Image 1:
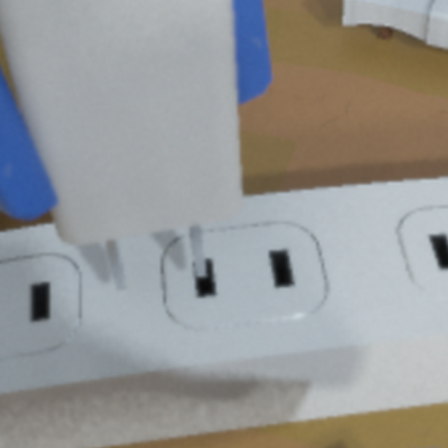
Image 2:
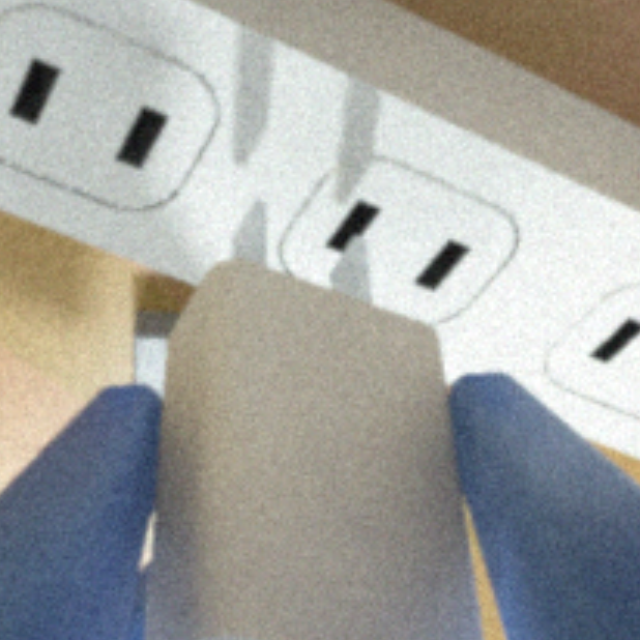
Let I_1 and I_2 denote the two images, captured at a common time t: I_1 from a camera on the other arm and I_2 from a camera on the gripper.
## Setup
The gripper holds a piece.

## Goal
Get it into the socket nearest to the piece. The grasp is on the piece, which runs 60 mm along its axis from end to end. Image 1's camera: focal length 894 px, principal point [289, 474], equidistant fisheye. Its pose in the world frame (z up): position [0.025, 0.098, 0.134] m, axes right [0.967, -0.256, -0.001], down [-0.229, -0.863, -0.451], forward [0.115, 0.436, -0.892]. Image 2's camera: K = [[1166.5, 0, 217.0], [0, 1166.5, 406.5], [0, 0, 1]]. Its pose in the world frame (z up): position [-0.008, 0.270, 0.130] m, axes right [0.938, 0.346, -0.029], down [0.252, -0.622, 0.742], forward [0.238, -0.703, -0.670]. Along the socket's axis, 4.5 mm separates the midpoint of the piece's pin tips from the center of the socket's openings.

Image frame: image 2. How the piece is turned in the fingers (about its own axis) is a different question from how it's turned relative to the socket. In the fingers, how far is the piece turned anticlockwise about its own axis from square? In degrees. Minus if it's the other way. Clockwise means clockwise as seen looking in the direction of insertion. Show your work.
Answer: Across its tip, its midline runs from [242, 215] to [353, 256]
Square in the fingers, that would run from [237, 239] to [360, 233]
So it's rolled about 28° clockwise
So: -28

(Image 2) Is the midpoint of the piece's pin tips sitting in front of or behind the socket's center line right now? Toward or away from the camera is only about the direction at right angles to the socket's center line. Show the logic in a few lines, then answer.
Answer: Image 2: tip at [298, 236], socket at [397, 247]
Image 1: tip at [159, 269], socket at [243, 272]
Let g be the gap along the axis, d the offset away from image 2's camera, and s the offset to the right in image 2
s ≈ -11.4 mm
In image 2 it looks -2.7 mm out along the axis: 0.65 g + 0.76 d + 0.05 s = -2.7
In image 1 it looks 1.5 mm out along the axis: 0.64 g - 0.6 d + 0.48 s = 1.5
Solving: g = 4.6 mm, d = -6.7 mm
So: In front

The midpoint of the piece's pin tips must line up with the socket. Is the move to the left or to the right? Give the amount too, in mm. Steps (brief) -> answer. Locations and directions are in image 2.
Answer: Tip at [298, 236], socket at [397, 247]
Gap along the axis ≈ 4.5 mm
Pushed straight in, it lands at [298, 211]
Its miss has a component of 96.6 px to the left
Scale that way ≈ 8.45 px/mm
Offset = 96.6 / 8.45 = 11.4 mm
So: Right, 11.4 mm

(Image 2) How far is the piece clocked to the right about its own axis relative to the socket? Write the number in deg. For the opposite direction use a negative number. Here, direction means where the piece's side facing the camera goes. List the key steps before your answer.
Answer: Across its tip, its midline runs from [242, 215] to [353, 256]
Matched to the socket, that would run from [244, 213] to [351, 258]
So it's rolled about 3° to the left
So: -3

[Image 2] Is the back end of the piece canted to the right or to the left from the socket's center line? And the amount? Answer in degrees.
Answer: 0°

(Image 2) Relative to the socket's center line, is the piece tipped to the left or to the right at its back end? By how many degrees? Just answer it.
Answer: 0°

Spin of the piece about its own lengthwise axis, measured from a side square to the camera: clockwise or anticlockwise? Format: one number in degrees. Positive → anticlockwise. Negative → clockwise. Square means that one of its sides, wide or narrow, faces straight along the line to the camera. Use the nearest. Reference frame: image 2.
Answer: -28
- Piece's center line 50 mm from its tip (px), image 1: [115, 4]
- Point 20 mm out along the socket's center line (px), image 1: [237, 186]
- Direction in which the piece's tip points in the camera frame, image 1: [0.00, 0.45, 0.89]
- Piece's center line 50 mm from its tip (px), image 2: [311, 609]
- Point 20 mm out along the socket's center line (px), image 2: [411, 366]
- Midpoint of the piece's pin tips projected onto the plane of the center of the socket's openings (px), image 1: [162, 287]

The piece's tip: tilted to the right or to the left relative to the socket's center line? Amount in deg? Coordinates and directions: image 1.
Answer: 0°
